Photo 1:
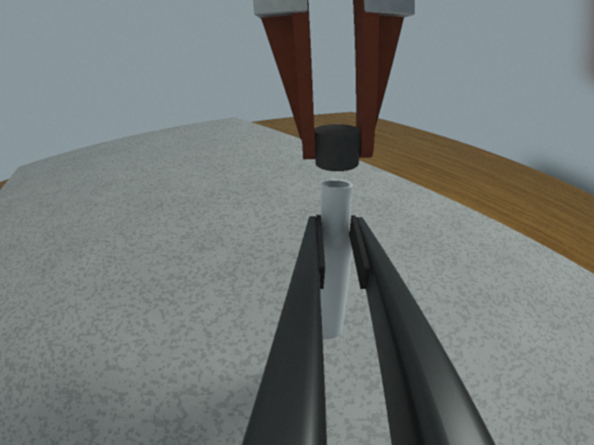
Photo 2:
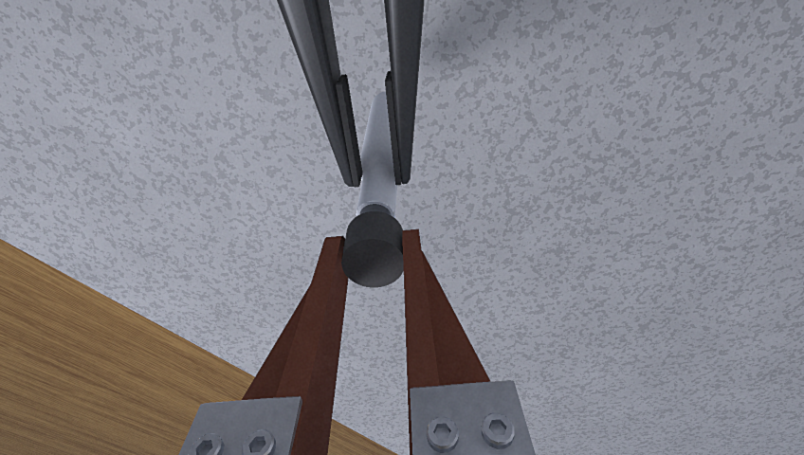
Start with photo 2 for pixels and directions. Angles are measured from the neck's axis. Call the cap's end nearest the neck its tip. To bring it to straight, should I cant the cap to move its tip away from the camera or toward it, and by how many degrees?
Tip toward the camera, 8°
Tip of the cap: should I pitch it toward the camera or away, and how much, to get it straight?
Toward, 8°
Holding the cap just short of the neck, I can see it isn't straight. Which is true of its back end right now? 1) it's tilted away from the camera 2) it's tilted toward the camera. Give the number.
2
